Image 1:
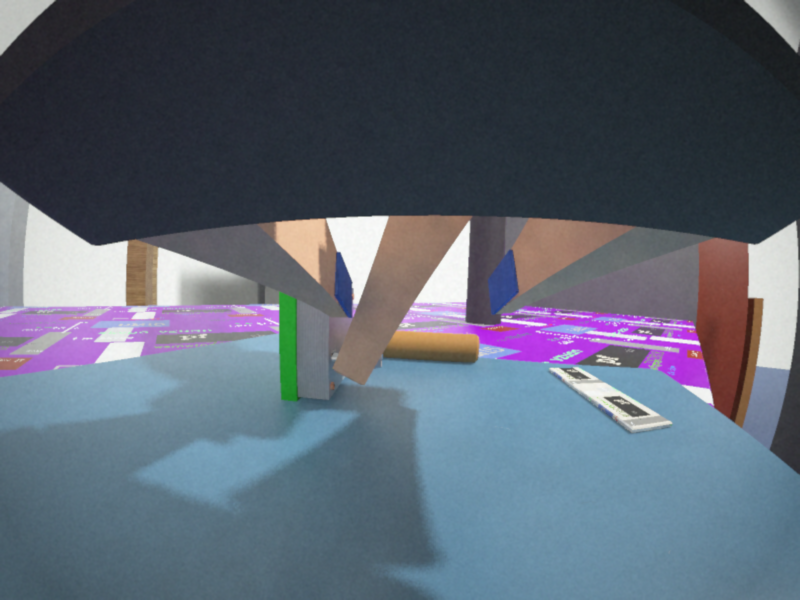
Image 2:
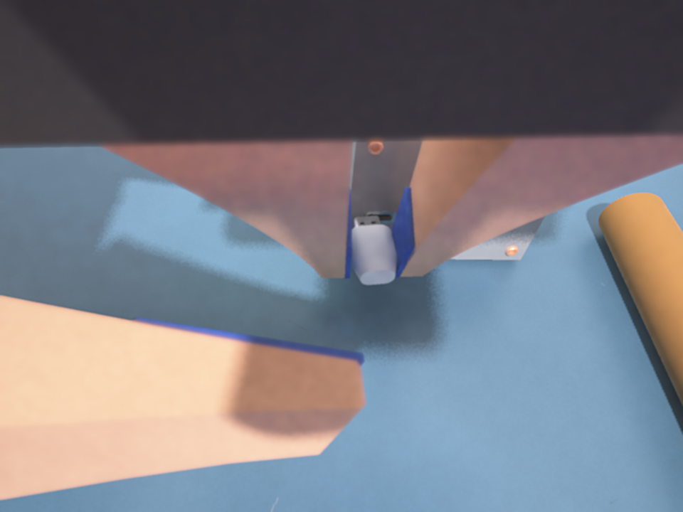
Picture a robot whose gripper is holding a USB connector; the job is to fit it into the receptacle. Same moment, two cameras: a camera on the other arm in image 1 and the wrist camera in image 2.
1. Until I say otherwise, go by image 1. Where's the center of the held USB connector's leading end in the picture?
(332, 357)

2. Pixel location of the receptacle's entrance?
(333, 354)

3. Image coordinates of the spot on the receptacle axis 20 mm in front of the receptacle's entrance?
(373, 357)

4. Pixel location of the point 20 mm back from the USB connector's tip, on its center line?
(372, 359)

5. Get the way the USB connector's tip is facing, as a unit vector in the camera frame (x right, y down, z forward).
[-1.00, -0.04, -0.03]

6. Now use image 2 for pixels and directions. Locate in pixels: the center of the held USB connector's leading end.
(366, 218)

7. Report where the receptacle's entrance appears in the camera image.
(379, 217)

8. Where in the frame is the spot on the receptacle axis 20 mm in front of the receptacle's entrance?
(386, 264)

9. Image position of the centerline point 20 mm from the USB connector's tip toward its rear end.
(375, 265)

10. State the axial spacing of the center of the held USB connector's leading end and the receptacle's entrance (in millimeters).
0.4 mm

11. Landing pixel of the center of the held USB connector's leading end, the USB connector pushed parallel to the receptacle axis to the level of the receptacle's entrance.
(366, 217)

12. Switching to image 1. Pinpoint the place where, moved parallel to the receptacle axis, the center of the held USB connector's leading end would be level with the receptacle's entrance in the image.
(331, 357)

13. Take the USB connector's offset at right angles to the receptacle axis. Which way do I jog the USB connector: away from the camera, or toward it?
away

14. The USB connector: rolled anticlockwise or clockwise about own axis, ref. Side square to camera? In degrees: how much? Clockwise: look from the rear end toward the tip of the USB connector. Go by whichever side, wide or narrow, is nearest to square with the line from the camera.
Hard to tell from this view: probably between 6 degrees clockwise and 22 degrees anticlockwise. A closer look or another angle would help.

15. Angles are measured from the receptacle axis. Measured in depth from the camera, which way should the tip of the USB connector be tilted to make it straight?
Away from the camera

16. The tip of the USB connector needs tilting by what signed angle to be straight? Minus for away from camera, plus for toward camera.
-3°

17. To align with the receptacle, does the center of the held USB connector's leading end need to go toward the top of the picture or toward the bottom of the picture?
Up

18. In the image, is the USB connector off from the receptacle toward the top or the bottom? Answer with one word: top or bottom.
bottom

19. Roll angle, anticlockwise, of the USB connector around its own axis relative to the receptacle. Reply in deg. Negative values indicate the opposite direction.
4
